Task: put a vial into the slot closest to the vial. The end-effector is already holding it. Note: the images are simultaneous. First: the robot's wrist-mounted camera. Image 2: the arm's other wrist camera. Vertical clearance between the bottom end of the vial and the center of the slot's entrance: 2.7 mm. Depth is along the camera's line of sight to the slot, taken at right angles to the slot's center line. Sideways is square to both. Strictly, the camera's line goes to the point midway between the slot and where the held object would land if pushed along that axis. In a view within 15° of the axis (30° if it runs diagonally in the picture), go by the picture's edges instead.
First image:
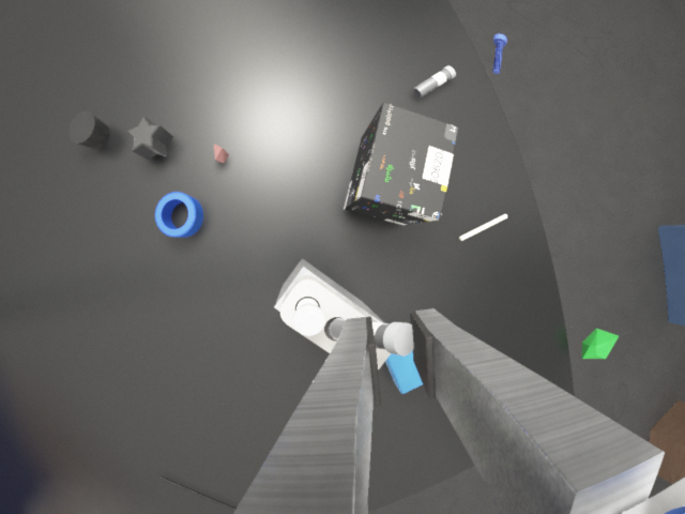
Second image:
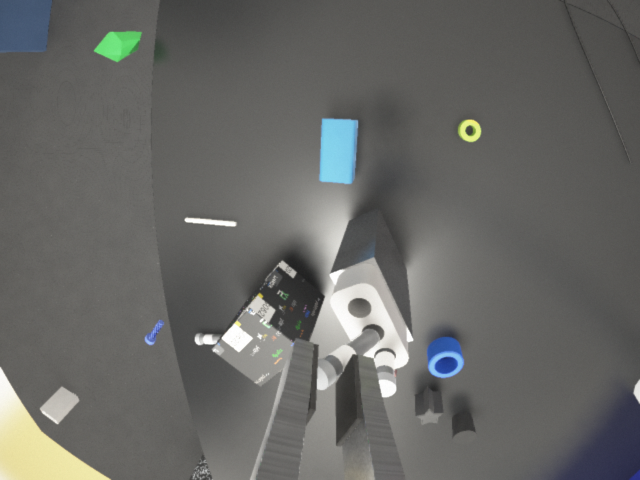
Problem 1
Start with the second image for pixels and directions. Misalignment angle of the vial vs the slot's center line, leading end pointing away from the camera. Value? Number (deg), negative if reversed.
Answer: 8

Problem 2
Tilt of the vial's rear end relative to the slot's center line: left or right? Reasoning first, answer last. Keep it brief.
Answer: Leading end at (372, 337)
30 mm back along its center line: (340, 360)
If it were straight, that would be at (368, 374)
The difference has a component of 29.3 px left
At about 2.02 px/mm, that's 29.3 / 2.02 = 14.5 mm
Its rear end leans asin(14.5 / 30) = 29° that way, so its leading end points right
Final answer: Left

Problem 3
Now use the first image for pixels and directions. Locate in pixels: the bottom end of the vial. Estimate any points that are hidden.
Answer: (337, 328)

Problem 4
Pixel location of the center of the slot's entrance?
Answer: (336, 329)

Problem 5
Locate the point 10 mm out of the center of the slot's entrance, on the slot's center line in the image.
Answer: (339, 333)

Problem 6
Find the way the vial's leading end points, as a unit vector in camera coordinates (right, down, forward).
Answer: [-0.59, 0.07, 0.80]

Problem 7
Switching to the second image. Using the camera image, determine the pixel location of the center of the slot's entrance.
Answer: (372, 333)

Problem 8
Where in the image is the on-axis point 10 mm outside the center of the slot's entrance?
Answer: (371, 344)

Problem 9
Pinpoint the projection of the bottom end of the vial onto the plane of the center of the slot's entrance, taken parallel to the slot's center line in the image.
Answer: (372, 334)

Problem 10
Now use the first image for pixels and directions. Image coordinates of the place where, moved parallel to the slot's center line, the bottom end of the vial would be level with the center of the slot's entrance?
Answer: (336, 327)
